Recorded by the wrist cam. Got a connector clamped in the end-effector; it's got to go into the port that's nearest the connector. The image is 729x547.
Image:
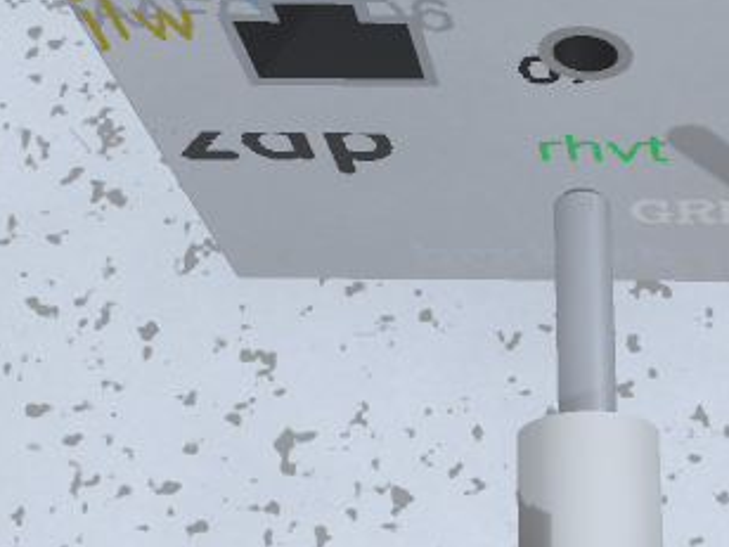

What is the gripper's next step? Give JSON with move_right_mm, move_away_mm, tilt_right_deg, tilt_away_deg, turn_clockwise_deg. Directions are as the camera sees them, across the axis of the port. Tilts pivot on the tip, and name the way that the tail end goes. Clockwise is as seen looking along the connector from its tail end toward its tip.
{"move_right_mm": -0.2, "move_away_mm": -0.9, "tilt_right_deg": -4, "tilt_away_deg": -1, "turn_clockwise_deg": 0}
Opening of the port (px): (585, 53)
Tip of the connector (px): (582, 197)
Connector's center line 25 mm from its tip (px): (590, 534)
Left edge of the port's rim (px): (552, 51)
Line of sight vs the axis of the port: 57 deg
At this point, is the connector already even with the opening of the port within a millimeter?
No
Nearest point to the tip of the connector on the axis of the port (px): (579, 190)
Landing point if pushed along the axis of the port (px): (587, 61)
